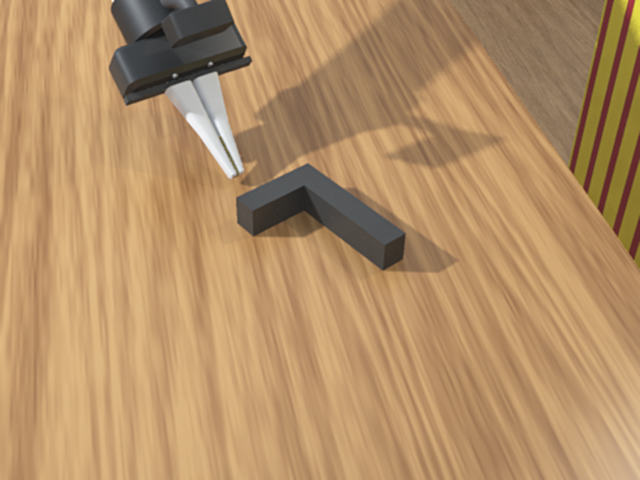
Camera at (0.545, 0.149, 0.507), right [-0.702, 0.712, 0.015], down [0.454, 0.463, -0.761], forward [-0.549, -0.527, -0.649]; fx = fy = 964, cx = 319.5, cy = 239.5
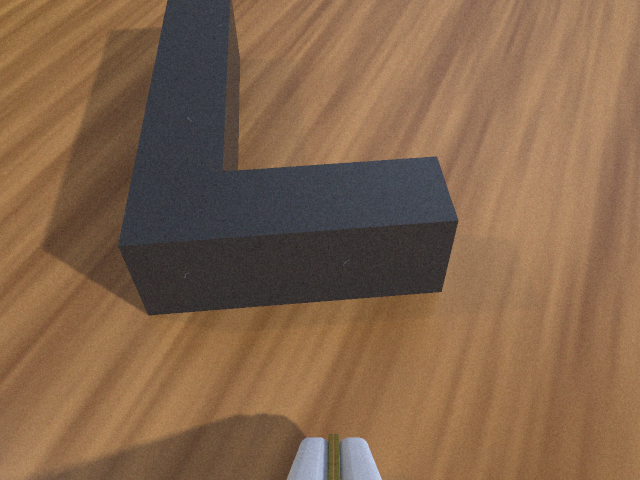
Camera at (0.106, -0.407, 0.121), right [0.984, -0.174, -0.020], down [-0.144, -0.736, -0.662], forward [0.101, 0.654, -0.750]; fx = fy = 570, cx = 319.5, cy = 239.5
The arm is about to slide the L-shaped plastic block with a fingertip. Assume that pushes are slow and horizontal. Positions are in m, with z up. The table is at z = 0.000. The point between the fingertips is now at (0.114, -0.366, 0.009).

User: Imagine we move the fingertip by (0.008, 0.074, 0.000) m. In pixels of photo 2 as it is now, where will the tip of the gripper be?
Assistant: (312, 192)

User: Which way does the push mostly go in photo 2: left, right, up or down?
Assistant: up

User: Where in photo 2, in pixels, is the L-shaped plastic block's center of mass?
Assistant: (233, 154)

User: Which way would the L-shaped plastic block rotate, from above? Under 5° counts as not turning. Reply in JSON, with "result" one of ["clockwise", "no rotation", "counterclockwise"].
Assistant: {"result": "counterclockwise"}

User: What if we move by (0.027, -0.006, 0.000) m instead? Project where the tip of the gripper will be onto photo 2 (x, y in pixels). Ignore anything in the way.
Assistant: (479, 462)
